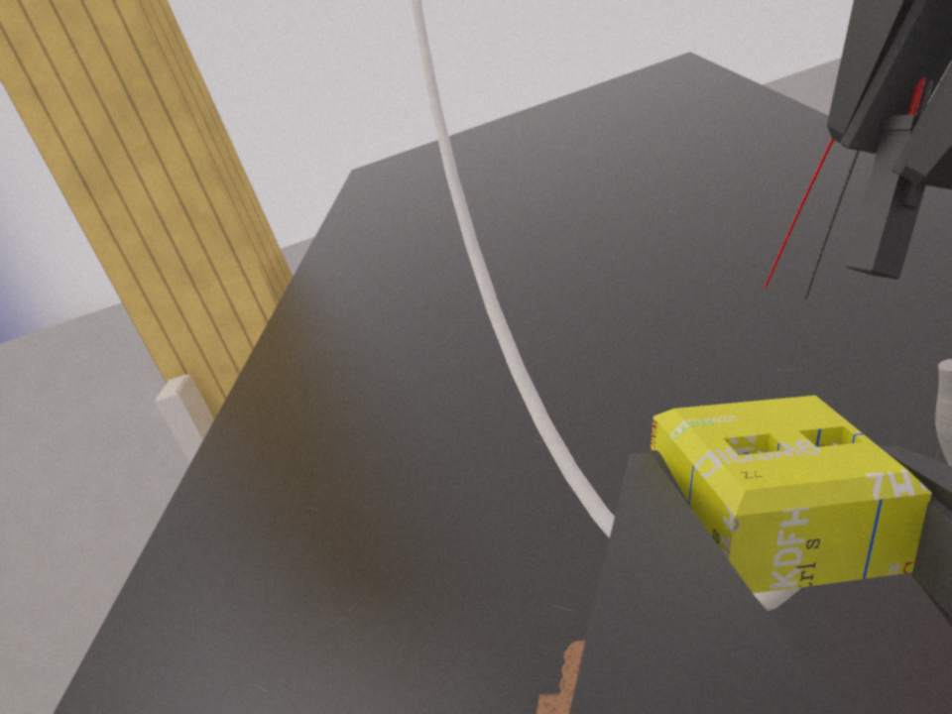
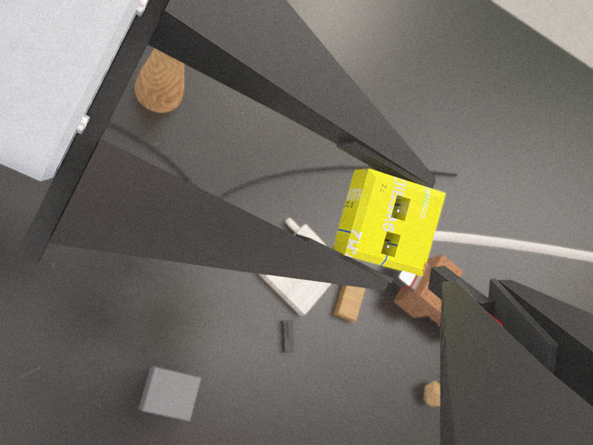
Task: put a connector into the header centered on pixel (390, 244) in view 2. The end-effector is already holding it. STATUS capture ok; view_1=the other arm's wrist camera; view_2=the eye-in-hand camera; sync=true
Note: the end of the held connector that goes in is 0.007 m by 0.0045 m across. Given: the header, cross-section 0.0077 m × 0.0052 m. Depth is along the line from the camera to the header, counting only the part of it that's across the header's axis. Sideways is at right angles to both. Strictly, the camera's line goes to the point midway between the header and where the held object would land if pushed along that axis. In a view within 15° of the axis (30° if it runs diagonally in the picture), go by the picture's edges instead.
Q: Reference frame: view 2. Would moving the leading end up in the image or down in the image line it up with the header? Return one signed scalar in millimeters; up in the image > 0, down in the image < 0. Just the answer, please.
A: +5.9
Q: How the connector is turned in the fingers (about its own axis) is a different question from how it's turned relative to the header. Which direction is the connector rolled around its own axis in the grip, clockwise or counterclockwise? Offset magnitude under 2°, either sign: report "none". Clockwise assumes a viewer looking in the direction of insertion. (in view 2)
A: Clockwise
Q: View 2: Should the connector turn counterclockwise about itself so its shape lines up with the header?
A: No
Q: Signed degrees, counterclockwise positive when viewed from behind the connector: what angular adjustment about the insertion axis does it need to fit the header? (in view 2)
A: -19
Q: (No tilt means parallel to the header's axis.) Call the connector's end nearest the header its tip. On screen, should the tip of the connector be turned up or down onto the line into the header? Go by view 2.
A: down
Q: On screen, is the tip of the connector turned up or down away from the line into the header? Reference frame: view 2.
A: up
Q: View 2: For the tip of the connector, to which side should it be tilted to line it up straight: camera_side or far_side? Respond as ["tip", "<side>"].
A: ["tip", "far_side"]
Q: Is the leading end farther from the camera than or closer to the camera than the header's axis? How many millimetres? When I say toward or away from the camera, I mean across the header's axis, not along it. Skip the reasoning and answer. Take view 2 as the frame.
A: Farther, 5.6 mm
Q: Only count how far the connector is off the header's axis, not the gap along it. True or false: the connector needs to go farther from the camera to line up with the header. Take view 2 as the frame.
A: False
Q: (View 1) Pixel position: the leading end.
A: [871, 273]
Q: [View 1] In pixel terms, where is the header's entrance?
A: [830, 436]
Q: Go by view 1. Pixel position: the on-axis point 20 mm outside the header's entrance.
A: [853, 313]
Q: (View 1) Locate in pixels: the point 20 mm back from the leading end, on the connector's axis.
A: [909, 139]
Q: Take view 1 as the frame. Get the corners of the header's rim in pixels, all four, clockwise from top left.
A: [798, 430], [844, 426], [863, 442], [816, 447]
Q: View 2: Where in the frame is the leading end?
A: [435, 276]
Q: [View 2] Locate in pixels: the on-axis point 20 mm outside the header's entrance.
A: [418, 251]
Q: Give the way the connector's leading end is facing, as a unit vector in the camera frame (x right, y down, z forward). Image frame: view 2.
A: [-0.37, -0.38, 0.85]
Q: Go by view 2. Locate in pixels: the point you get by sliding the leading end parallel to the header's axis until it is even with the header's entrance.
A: [401, 265]
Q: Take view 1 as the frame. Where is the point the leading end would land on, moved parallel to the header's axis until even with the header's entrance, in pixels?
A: [844, 416]
